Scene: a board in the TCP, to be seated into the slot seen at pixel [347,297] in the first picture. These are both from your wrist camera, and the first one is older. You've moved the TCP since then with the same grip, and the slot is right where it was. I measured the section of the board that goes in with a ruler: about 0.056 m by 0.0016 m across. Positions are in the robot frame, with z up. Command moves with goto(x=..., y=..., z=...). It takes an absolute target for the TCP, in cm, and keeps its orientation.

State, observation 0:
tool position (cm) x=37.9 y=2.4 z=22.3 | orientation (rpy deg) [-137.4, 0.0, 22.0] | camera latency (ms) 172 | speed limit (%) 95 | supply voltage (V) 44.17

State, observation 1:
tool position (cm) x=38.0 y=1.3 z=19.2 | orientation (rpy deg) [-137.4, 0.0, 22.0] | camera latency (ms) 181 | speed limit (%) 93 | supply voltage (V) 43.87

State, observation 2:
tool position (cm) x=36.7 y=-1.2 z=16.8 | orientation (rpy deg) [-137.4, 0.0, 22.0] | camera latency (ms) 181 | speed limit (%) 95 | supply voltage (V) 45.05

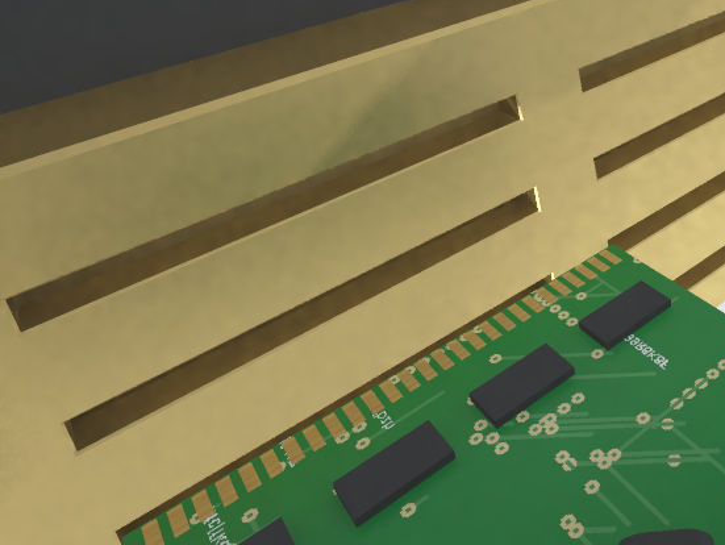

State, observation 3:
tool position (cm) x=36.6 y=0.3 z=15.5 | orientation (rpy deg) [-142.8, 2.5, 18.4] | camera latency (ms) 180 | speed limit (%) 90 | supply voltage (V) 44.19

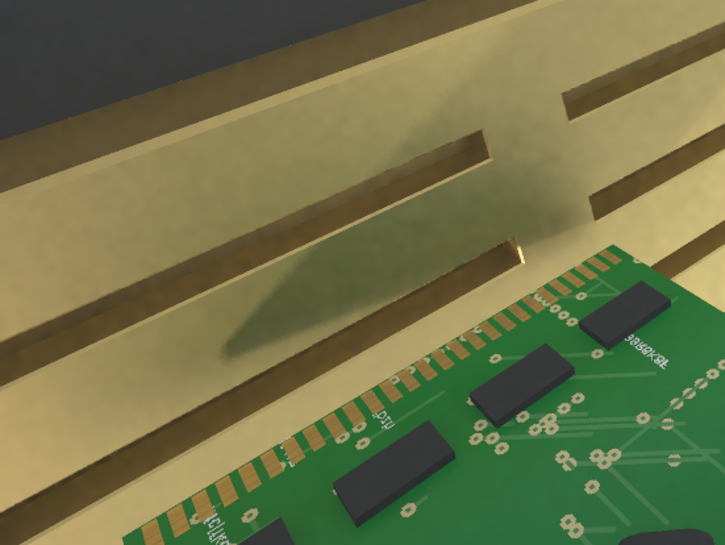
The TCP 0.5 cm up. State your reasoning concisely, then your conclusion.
Now at x=36.6 y=0.3 z=15.5
Move by x=0.0 y=0.0 z=0.5
x: 36.6 + 0.0 = 36.6
y: 0.3 + 0.0 = 0.3
z: 15.5 + 0.5 = 16.0
Answer: goto(x=36.6, y=0.3, z=16.0)
